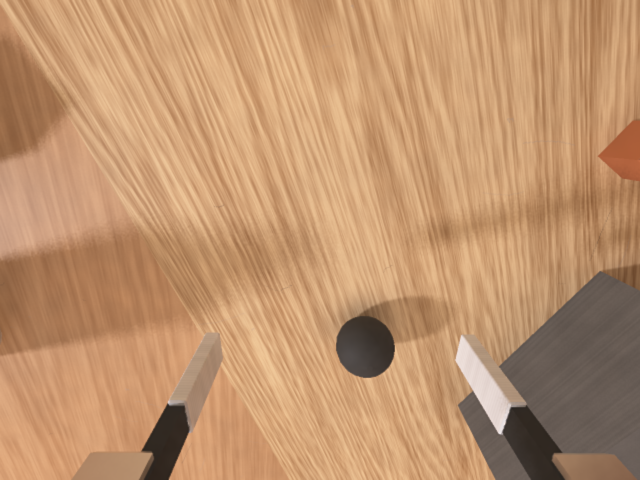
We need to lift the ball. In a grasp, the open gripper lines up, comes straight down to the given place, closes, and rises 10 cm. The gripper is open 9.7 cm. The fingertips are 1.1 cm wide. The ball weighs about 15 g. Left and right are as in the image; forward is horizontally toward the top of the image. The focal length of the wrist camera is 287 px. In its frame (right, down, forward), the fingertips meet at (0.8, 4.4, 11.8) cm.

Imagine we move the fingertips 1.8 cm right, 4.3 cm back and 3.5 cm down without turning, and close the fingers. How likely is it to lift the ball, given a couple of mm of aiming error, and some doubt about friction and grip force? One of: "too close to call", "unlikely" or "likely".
unlikely
